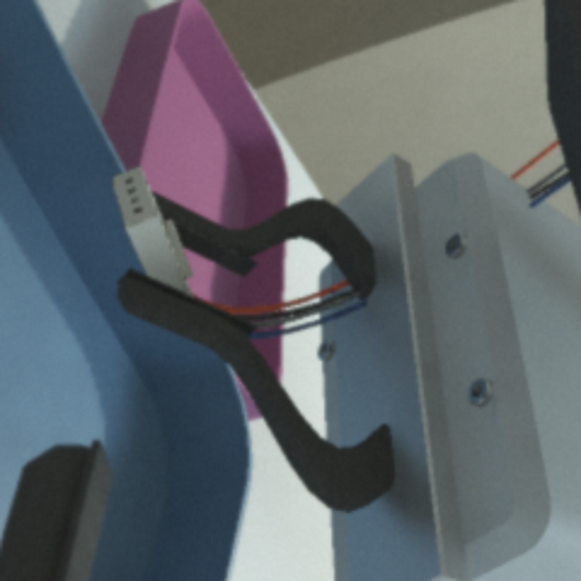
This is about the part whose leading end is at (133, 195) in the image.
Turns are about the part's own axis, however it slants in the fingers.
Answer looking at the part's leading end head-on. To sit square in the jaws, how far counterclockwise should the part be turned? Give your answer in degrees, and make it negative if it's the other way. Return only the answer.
-17
